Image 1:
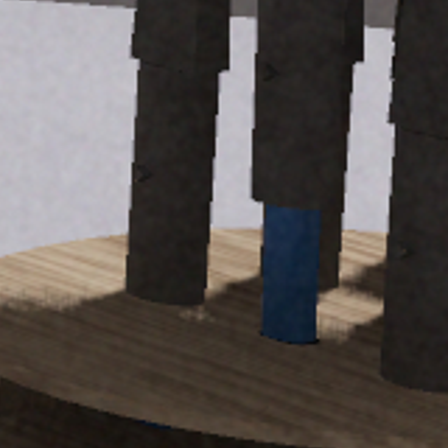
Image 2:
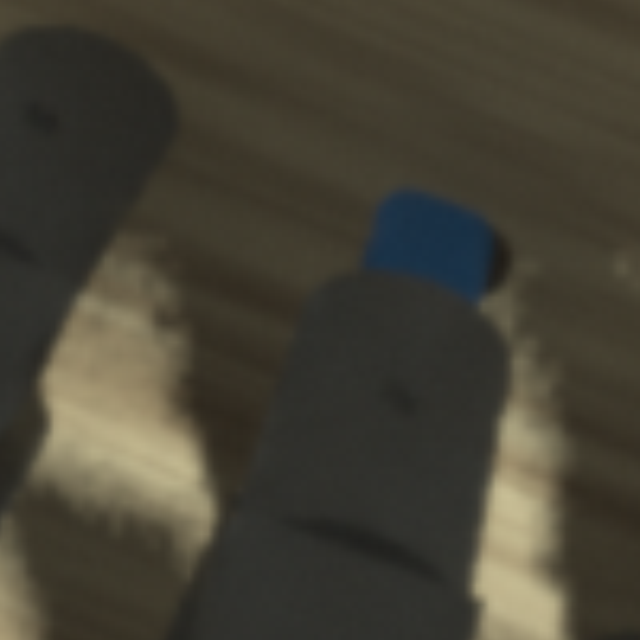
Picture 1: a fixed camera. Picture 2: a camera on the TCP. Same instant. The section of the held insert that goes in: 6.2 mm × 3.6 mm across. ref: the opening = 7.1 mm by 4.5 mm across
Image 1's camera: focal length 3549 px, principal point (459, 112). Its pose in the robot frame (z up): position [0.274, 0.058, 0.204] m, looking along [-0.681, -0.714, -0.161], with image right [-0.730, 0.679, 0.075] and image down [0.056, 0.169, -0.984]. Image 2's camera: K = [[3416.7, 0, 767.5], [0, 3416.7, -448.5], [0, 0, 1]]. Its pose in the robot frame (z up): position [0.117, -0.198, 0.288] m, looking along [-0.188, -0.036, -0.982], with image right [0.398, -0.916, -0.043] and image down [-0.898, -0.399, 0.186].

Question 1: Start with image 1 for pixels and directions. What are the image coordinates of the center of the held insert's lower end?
(288, 337)
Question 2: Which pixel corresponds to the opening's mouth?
(289, 337)
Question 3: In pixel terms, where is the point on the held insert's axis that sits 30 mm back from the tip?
(299, 38)
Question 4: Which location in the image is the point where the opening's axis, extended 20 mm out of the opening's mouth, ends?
(302, 140)
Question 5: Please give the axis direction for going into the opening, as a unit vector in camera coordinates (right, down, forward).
[-0.07, 0.98, 0.16]
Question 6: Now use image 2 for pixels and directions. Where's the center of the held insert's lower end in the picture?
(434, 229)
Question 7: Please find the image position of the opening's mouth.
(444, 249)
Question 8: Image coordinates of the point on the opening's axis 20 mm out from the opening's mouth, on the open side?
(384, 418)
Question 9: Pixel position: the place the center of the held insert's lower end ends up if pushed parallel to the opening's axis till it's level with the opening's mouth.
(435, 227)
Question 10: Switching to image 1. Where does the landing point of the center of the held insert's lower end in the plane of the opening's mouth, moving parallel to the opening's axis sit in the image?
(288, 339)
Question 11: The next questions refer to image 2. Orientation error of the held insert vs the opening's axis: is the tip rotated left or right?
left
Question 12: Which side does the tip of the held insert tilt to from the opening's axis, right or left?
left
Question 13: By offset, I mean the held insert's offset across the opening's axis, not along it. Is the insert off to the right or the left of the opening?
It's off to the left.
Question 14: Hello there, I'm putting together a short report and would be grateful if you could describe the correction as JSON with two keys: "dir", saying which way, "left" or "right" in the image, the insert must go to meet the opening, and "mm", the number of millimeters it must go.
{"dir": "right", "mm": 1}
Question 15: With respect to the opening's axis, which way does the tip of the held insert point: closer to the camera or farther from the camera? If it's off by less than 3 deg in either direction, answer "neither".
neither
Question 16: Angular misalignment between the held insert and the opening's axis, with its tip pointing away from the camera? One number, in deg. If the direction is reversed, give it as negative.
-0.1
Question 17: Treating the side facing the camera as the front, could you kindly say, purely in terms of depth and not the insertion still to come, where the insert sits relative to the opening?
In front of it
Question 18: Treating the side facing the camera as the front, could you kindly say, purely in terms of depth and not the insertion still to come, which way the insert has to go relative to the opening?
Toward the back
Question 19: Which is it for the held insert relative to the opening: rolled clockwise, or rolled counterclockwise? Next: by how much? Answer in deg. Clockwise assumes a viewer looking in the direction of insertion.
counterclockwise, 1.4 deg
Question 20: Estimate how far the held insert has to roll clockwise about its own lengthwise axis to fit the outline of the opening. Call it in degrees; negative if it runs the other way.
+1.4
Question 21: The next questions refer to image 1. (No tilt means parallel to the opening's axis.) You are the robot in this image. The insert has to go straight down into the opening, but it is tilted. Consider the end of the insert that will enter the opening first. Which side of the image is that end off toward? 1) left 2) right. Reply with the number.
2
